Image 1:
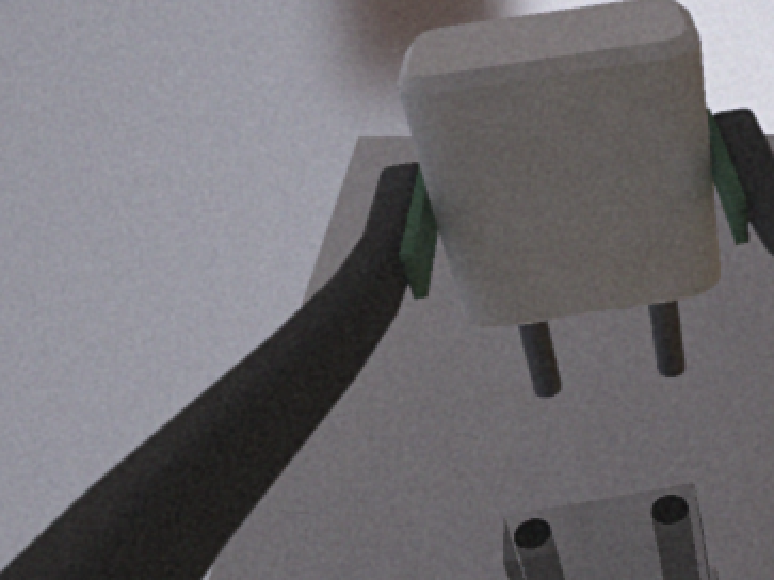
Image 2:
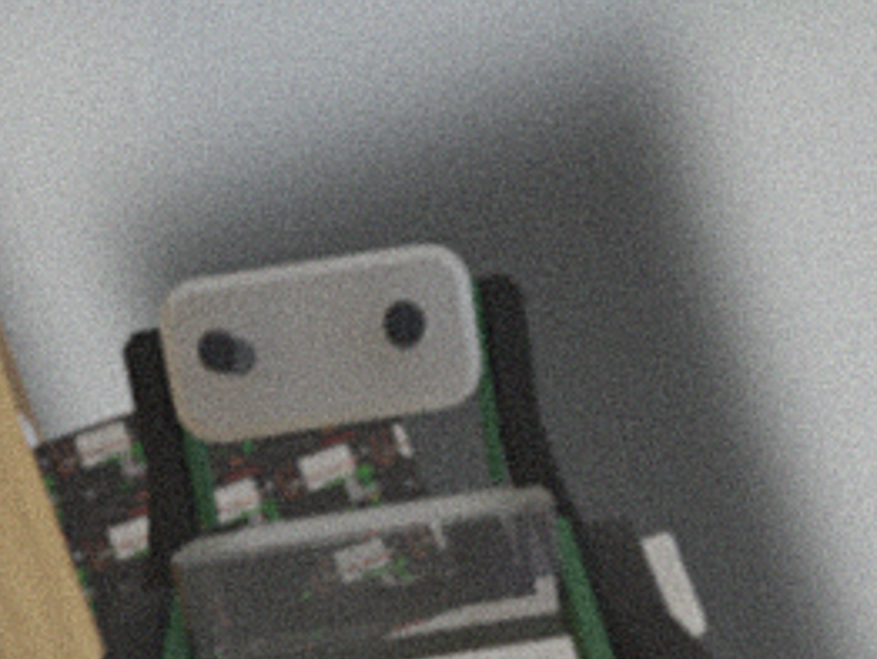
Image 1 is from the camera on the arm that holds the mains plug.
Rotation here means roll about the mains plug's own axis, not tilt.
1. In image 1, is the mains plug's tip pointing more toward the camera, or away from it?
Away
